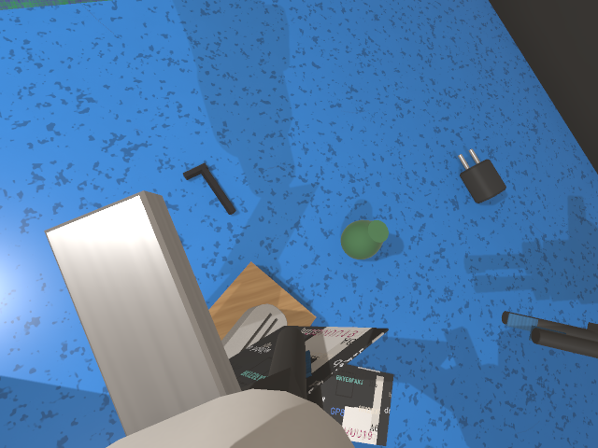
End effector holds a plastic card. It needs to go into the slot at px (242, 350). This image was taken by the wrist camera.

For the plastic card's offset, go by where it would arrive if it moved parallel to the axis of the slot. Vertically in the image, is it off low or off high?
High
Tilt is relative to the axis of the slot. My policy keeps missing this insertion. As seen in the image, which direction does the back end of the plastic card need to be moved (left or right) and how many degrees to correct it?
Left, 14.4 degrees
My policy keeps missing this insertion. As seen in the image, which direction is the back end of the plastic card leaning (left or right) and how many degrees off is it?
Right, 14.4 degrees
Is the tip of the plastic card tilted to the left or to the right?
The tip is tilted to the left.
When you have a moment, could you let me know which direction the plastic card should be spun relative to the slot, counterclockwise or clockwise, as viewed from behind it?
Counterclockwise
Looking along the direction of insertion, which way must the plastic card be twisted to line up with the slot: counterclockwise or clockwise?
counterclockwise
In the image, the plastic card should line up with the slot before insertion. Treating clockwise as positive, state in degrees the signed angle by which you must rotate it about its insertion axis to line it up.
-25.2°
